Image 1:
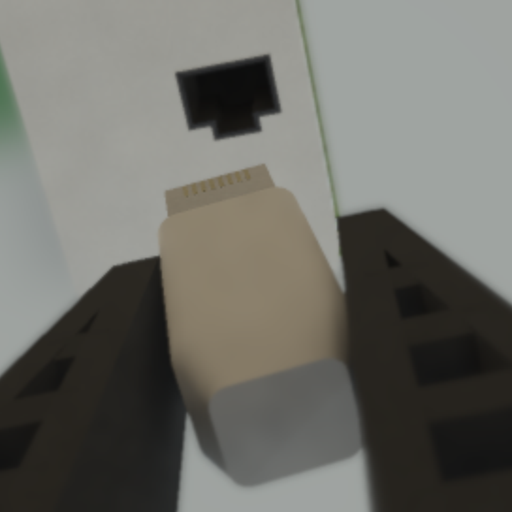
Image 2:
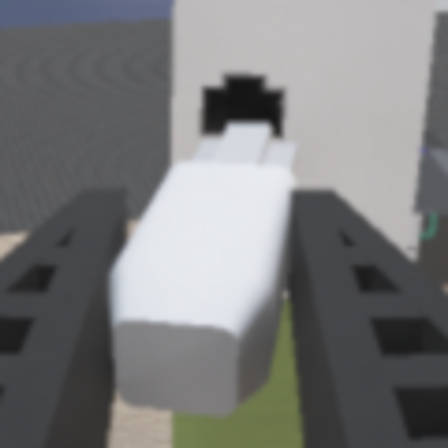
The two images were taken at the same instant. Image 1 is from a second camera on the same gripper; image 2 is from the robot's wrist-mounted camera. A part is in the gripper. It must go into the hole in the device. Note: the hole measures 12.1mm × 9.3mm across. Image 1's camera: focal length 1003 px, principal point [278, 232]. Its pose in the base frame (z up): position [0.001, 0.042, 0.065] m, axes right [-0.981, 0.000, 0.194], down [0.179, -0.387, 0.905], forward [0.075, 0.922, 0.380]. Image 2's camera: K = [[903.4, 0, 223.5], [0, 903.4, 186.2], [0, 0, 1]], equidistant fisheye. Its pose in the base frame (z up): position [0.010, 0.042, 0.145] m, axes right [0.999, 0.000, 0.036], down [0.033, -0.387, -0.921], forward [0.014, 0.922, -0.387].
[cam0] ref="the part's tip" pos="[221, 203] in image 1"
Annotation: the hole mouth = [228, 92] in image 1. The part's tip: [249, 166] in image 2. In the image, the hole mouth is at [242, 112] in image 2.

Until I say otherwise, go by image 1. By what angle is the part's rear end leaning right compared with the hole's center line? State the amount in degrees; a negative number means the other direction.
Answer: +8
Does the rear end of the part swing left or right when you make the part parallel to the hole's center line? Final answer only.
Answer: left
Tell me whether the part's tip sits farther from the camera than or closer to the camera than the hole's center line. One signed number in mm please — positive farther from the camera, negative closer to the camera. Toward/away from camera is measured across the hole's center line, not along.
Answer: +3.6
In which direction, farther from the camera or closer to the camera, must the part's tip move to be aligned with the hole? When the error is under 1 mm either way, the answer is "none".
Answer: closer
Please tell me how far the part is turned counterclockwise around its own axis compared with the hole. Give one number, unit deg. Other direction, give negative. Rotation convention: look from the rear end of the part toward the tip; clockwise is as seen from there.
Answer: +2
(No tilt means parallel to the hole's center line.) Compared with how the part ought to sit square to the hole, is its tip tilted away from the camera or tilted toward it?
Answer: Away from the camera
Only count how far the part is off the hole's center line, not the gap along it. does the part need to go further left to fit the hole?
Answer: yes
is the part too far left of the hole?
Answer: no
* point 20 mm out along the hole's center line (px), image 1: [221, 134]
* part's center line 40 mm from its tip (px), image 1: [274, 379]
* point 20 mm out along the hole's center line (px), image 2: [245, 156]
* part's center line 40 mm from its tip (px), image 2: [190, 328]
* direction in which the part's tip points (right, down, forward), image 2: [0.15, -0.37, 0.92]
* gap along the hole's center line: 33.7 mm
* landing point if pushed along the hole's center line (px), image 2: [244, 89]
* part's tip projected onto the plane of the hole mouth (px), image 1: [234, 118]
